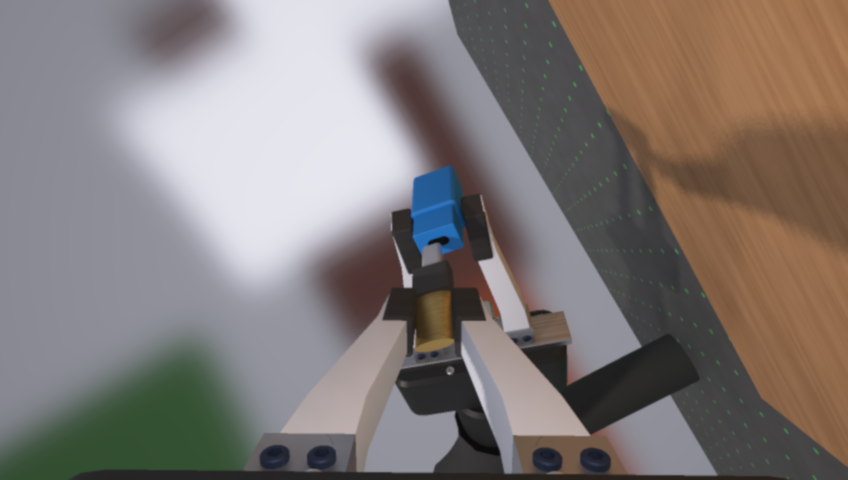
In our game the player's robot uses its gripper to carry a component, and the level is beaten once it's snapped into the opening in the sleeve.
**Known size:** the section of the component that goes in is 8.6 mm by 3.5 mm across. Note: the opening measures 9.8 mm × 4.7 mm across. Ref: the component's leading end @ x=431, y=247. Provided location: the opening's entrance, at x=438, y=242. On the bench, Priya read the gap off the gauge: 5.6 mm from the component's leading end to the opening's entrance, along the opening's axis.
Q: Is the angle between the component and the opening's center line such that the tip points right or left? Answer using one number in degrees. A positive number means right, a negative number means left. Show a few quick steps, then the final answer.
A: Tip at x=431, y=247
50 mm back along its center line: x=434, y=340
If it were straight, that would be at x=431, y=334
The difference has a component of 3.2 px right
At about 2.91 px/mm, that's 3.2 / 2.91 = 1.1 mm
Its rear end leans asin(1.1 / 50) = 1° that way, so its tip points left
Answer: -1
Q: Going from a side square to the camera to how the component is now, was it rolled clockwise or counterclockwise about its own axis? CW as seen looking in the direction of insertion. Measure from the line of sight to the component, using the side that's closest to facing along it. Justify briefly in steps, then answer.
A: Across its tip, its midline runs from x=423, y=250 to x=440, y=244
Square to the camera, that would run from x=422, y=247 to x=441, y=247
So it's rolled about 20° counterclockwise
Answer: counterclockwise
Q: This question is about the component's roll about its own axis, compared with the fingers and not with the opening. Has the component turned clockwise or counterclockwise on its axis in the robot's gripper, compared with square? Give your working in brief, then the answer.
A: Across its tip, its midline runs from x=423, y=250 to x=440, y=244
Square in the fingers, that would run from x=422, y=247 to x=441, y=247
So it's rolled about 21° counterclockwise
Answer: counterclockwise
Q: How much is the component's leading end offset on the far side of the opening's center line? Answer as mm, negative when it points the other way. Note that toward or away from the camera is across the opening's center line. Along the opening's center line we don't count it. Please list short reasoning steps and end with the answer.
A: Tip at x=431, y=247, opening at x=438, y=242
Gap along the axis ≈ 5.6 mm
Pushed straight in, it lands at x=432, y=239
Its miss has a component of 2.4 px to the near side
Scale that way ≈ 1.88 px/mm
Offset = 2.4 / 1.88 = 1.3 mm
Answer: -1.3
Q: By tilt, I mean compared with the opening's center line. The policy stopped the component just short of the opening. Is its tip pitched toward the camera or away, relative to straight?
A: Its tip is pitched toward the camera.
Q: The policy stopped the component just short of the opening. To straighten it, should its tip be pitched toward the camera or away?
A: Its tip should be pitched away from the camera.
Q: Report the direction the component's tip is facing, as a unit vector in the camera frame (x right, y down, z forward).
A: [-0.01, -0.64, 0.77]
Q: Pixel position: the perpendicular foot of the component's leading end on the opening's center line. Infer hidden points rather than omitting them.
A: x=438, y=250
